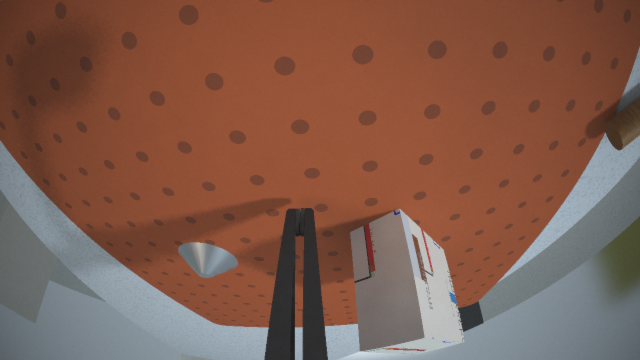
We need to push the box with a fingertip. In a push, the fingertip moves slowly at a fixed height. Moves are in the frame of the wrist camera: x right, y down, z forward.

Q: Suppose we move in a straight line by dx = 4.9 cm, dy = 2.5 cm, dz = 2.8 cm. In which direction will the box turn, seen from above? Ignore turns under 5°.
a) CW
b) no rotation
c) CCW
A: b
